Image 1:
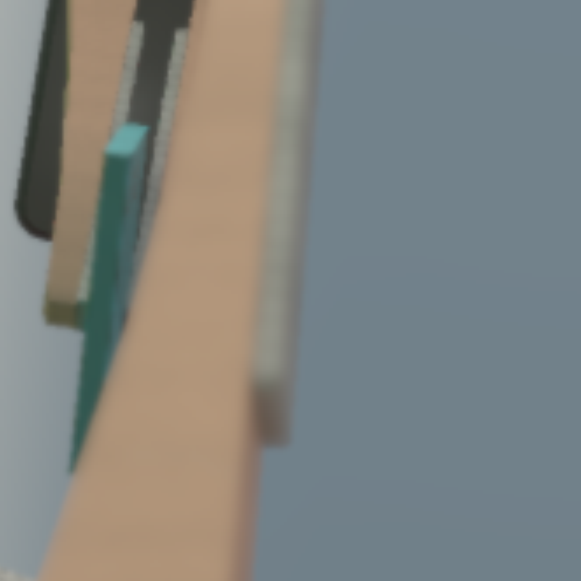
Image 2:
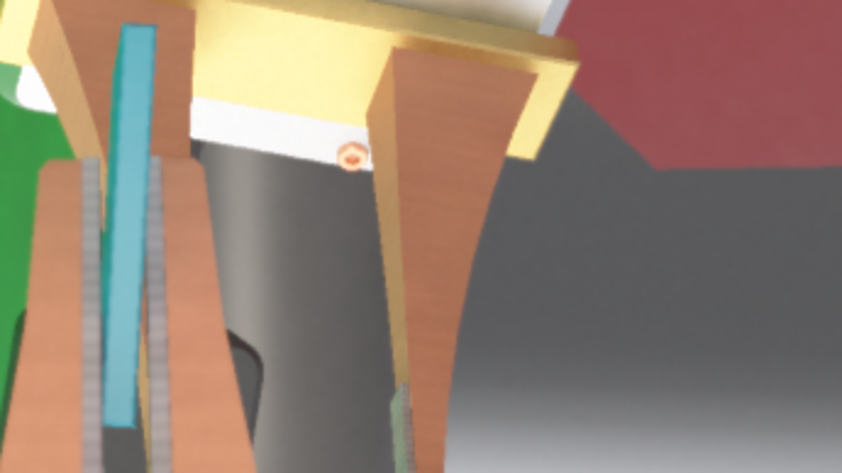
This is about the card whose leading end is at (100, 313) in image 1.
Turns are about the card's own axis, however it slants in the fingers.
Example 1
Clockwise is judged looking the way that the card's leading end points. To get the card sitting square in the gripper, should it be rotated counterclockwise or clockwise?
counterclockwise
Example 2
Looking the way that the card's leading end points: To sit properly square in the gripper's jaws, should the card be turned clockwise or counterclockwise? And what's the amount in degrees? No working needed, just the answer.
counterclockwise, 4°
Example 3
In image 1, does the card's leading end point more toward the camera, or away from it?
toward
